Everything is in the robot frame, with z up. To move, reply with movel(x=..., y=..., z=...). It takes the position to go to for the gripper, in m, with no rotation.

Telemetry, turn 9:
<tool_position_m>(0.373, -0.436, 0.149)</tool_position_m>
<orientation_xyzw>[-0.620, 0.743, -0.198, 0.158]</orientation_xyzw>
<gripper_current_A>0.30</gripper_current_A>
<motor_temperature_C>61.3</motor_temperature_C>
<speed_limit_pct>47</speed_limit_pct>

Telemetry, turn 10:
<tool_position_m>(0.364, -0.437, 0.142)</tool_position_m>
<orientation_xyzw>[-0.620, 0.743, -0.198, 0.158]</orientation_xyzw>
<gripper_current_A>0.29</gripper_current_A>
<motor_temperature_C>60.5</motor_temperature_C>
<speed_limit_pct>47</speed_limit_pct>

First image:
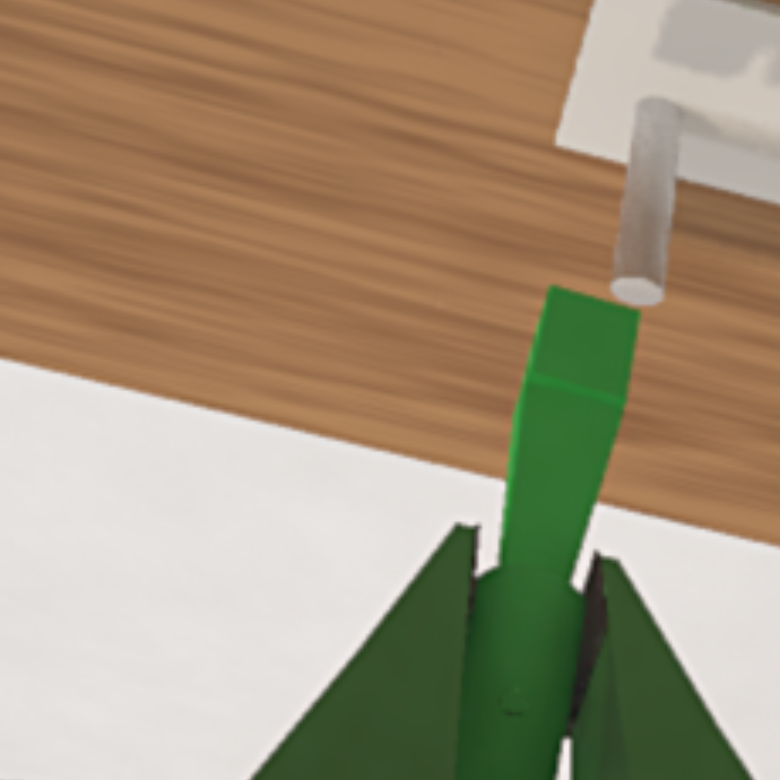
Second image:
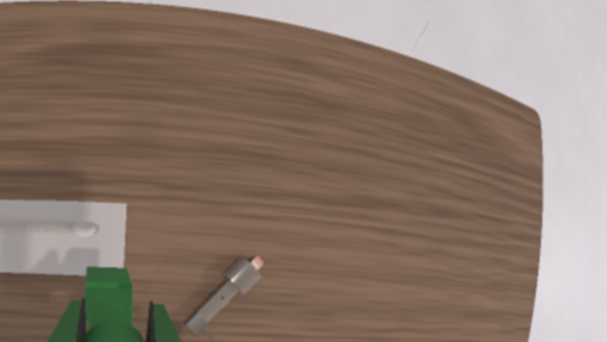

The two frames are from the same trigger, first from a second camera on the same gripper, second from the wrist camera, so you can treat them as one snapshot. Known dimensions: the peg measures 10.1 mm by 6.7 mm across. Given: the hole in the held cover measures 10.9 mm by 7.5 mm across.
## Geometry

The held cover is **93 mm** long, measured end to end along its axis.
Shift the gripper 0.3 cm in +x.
movel(x=0.367, y=-0.437, z=0.142)
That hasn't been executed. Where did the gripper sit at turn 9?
(0.373, -0.436, 0.149)
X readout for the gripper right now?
0.364 m
